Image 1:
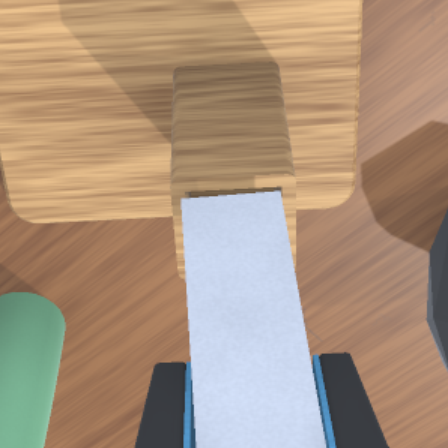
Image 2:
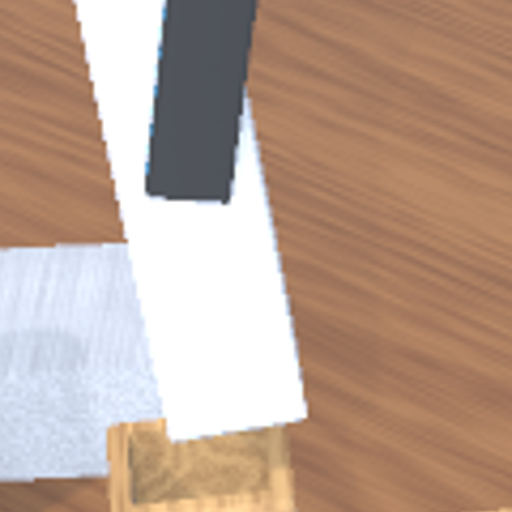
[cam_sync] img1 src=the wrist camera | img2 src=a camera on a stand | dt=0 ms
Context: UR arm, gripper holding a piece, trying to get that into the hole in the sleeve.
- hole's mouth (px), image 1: (235, 228)
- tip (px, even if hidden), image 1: (232, 229)
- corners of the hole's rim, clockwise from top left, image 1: (185, 191), (281, 186), (282, 263), (191, 268)
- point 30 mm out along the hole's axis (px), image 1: (241, 329)
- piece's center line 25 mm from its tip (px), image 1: (243, 323)
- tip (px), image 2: (235, 399)
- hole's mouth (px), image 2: (198, 461)
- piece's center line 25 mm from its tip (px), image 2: (202, 237)
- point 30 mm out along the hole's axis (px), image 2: (173, 262)
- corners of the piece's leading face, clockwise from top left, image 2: (174, 378), (289, 358), (298, 421), (180, 441)
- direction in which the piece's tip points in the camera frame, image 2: [0.11, 0.82, 0.57]
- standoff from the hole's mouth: 8.3 mm
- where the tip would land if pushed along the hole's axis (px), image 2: (242, 453)
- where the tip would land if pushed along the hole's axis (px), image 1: (230, 204)
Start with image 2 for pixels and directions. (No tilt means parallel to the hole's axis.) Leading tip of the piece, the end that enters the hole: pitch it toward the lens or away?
Toward the lens
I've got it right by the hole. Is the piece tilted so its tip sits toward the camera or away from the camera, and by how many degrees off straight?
Tip away from the camera, 2.2°
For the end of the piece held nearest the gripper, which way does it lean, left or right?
left
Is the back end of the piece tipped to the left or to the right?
left
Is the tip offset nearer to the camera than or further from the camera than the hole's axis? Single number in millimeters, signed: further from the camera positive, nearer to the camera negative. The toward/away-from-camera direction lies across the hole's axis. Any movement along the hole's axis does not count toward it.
0.5
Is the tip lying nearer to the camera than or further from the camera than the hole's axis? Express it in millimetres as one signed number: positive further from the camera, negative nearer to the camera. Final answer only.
0.5
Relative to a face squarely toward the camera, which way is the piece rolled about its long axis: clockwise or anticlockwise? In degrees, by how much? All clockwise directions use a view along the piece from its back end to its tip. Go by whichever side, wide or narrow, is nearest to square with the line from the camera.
2.7 degrees clockwise
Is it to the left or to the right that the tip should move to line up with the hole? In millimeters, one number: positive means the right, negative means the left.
-5.7
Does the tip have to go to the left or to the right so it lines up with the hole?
left
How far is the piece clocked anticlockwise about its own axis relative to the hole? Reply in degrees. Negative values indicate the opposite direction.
0.4
